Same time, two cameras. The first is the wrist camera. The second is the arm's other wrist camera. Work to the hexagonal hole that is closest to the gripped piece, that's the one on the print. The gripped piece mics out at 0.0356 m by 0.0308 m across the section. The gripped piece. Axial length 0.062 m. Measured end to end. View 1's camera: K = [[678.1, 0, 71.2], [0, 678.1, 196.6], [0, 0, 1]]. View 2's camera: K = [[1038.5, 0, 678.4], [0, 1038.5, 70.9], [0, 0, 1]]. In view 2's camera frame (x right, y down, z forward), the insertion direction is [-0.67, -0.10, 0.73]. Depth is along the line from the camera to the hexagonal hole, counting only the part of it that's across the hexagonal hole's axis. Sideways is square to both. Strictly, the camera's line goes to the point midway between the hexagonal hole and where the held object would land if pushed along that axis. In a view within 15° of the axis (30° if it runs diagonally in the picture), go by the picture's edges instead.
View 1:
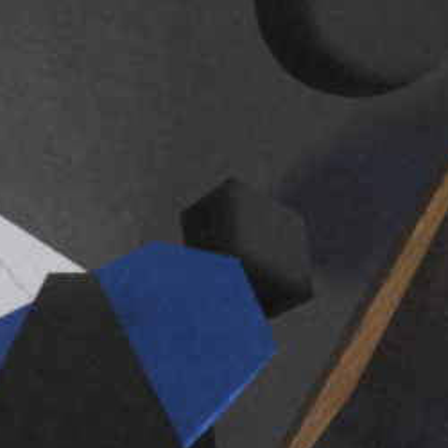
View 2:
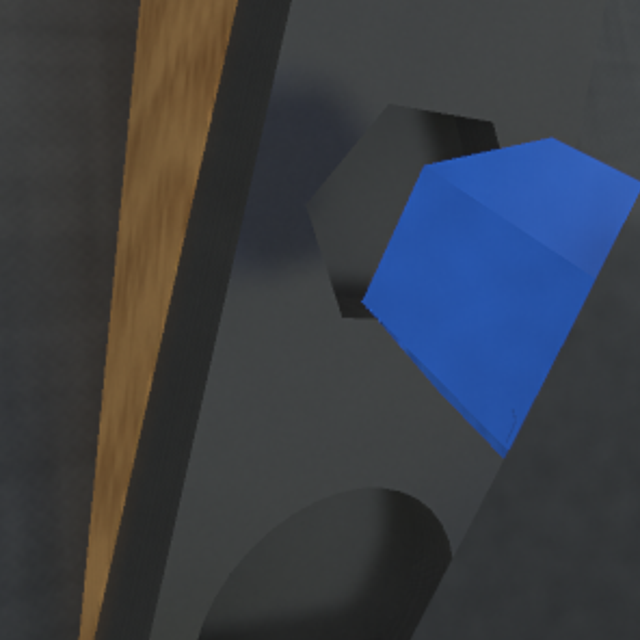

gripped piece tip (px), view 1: (191, 322)
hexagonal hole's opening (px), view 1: (242, 253)
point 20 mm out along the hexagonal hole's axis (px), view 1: (196, 284)
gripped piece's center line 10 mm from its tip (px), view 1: (166, 340)
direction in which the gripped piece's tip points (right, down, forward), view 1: [0.60, -0.20, 0.77]
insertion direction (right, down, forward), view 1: [0.67, -0.27, 0.69]
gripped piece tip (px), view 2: (495, 263)
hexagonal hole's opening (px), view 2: (421, 215)
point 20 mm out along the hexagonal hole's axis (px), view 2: (489, 244)
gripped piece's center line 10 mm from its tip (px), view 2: (533, 291)
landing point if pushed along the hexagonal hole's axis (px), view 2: (382, 214)
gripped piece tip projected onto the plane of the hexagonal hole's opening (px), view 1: (266, 267)
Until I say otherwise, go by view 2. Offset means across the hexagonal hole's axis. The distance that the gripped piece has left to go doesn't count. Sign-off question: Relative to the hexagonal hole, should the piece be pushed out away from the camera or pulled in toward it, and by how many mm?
Out away from the camera, 6 mm
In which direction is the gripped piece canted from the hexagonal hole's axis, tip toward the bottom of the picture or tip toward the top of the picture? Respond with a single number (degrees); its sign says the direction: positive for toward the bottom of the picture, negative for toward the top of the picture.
-7
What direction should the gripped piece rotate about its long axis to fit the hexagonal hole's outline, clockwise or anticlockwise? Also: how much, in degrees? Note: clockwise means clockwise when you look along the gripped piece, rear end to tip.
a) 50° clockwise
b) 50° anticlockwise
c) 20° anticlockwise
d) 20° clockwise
d
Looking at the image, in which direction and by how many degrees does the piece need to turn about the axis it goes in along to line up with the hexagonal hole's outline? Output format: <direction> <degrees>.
clockwise 20
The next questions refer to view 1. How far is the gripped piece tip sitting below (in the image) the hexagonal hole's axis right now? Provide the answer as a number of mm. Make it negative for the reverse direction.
6
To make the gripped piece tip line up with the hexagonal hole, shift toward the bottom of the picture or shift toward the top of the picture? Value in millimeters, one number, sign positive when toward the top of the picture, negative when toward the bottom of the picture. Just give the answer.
6
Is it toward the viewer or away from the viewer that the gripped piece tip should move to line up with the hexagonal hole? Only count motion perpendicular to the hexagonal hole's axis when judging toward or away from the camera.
away
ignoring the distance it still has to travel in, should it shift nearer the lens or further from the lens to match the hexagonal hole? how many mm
further from the lens, 3 mm
